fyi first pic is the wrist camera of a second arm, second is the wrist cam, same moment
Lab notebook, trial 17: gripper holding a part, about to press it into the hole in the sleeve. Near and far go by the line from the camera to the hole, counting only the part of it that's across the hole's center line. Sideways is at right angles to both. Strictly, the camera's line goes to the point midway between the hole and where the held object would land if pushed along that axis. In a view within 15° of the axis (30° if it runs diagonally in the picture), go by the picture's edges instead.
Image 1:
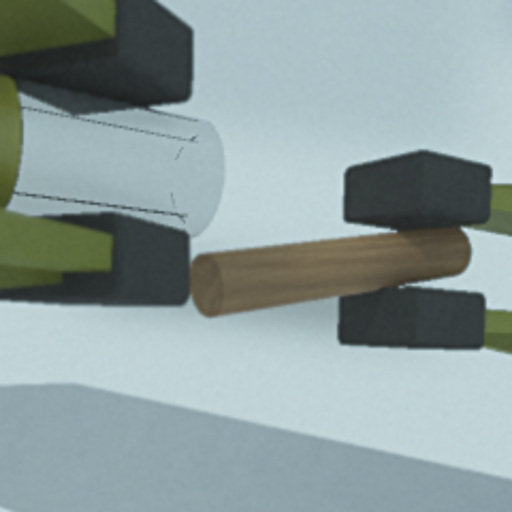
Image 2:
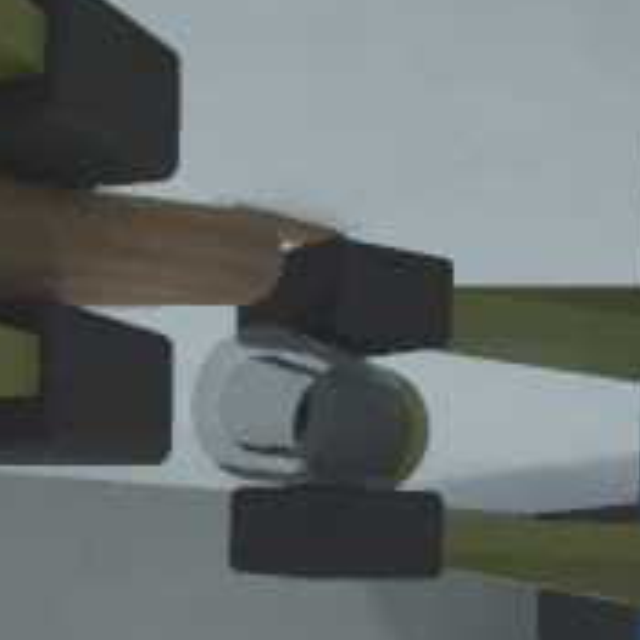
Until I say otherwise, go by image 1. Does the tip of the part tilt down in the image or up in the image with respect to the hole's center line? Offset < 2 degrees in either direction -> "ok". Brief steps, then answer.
Tip at [205, 285]
30 mm back along its center line: [379, 261]
If it were straight, that would be at [381, 299]
The difference has a component of 37.2 px up in the image
At about 6.9 px/mm, that's 37.2 / 6.9 = 5.4 mm
Its rear end leans asin(5.4 / 30) = 10° that way, so its tip points down in the image
So: Down
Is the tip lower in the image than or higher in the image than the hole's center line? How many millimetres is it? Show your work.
Tip at [205, 285], hole at [193, 180]
Gap along the axis ≈ 2.7 mm
Pushed straight in, it lands at [186, 284]
Its miss has a component of 104.6 px down in the image
Scale that way ≈ 8.37 px/mm
Offset = 104.6 / 8.37 = 12.5 mm
So: 12.5 mm lower
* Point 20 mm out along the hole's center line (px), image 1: [321, 201]
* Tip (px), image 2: [240, 257]
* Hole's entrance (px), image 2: [260, 403]
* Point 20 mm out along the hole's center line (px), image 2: [147, 374]
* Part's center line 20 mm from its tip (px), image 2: [121, 250]
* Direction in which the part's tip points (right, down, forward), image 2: [0.39, -0.20, 0.90]
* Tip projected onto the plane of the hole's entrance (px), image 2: [254, 263]
